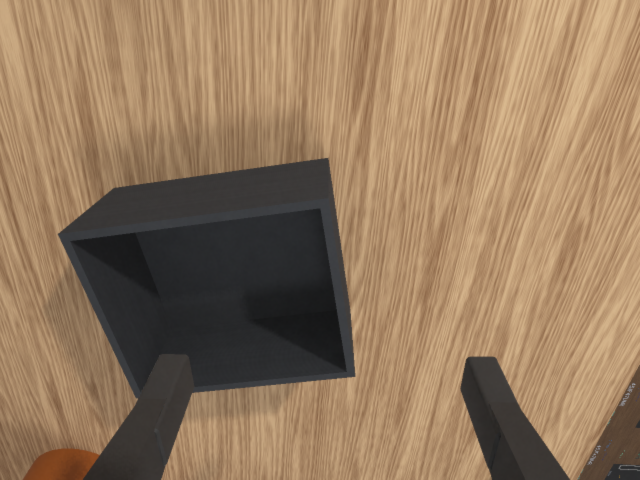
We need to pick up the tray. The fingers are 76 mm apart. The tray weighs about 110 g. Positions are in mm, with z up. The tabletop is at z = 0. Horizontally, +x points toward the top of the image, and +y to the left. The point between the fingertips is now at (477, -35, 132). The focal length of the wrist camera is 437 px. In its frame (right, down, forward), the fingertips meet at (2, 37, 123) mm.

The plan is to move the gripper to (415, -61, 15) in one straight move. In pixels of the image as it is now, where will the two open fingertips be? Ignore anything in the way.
(304, 303) and (435, 304)

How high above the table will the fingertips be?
15 mm

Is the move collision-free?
Yes.
